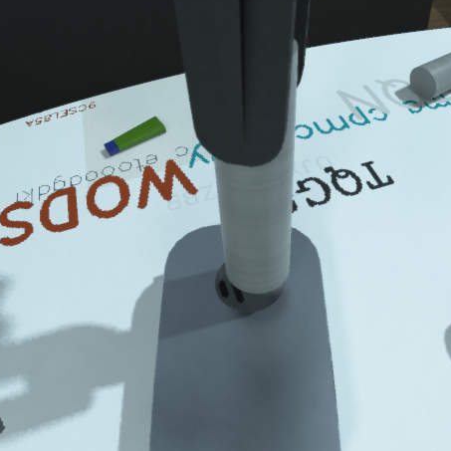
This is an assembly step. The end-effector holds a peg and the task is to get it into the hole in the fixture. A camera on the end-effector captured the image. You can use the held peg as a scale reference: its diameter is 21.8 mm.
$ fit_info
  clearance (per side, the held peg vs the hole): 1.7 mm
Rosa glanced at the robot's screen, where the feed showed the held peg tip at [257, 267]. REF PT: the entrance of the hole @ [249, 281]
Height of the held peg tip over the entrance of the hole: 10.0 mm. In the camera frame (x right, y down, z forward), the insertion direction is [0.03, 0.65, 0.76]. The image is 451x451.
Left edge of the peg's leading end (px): [225, 269]
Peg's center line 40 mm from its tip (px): [254, 178]
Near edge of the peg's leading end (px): [259, 293]
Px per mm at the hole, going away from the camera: 2.4
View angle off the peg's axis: 39 deg
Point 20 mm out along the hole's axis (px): [246, 249]
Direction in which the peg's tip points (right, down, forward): [0.01, 0.72, 0.69]
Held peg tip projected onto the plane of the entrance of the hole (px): [258, 282]
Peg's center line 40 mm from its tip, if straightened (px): [252, 187]
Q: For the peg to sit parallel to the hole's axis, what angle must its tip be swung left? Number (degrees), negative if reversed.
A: -1
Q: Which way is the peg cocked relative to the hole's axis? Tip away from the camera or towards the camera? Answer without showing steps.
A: Towards
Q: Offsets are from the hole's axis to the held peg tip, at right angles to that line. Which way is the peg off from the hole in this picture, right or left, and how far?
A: Right, 3 mm
